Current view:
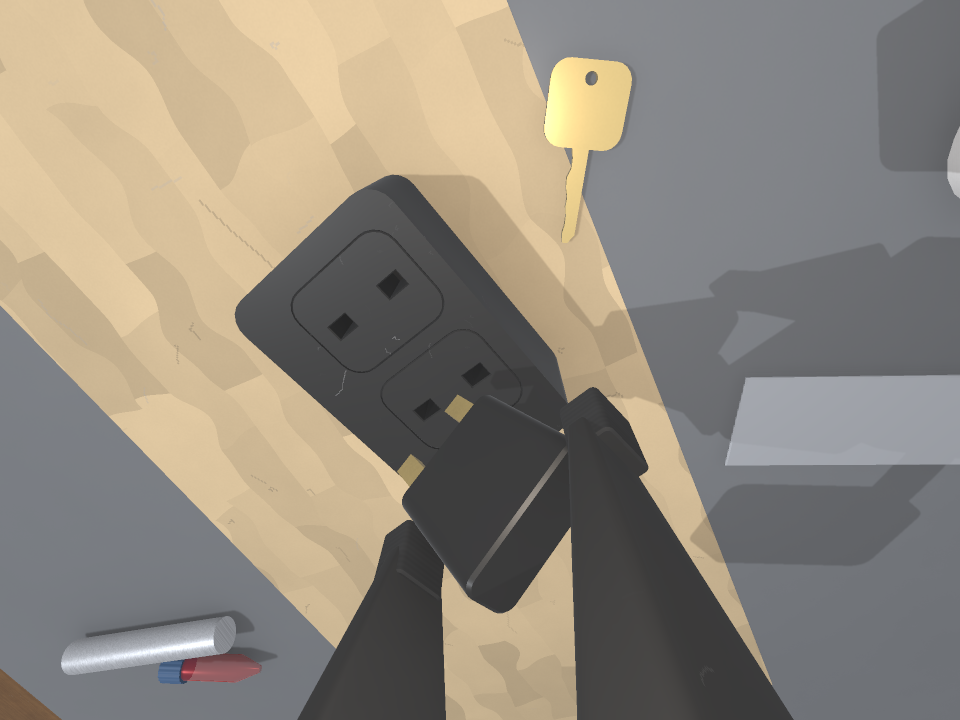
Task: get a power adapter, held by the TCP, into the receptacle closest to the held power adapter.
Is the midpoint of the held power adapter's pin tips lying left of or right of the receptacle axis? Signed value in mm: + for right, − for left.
-3.6

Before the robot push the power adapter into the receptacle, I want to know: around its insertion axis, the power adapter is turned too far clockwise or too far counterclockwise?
Too far counterclockwise

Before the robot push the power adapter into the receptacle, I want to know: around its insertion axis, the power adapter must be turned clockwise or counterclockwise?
Clockwise

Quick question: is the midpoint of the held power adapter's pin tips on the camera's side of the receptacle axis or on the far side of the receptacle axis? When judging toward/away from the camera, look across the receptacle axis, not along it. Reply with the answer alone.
Far side

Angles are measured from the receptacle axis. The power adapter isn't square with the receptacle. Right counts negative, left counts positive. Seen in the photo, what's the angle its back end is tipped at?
-26°

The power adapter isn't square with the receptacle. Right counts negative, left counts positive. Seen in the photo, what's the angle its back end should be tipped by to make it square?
26°

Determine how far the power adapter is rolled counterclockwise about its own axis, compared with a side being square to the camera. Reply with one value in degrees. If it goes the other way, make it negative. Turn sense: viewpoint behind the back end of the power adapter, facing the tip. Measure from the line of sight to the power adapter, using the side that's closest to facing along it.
+3

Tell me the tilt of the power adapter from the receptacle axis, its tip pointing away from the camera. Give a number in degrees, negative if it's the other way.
+19

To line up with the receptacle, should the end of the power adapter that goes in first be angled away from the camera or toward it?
toward

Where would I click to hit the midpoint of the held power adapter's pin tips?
(431, 435)

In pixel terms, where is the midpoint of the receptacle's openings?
(451, 393)

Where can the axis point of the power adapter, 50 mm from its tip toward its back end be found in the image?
(524, 514)

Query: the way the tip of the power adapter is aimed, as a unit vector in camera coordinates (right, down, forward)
[-0.47, -0.19, 0.86]

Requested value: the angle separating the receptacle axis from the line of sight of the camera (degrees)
31°

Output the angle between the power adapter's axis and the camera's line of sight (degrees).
30°

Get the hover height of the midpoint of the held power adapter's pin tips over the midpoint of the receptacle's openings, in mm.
23.1 mm

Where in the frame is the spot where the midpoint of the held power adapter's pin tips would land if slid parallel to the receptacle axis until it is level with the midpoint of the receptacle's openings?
(439, 395)

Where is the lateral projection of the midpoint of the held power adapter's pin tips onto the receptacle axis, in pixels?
(444, 432)

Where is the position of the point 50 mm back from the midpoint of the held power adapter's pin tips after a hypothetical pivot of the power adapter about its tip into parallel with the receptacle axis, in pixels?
(403, 578)
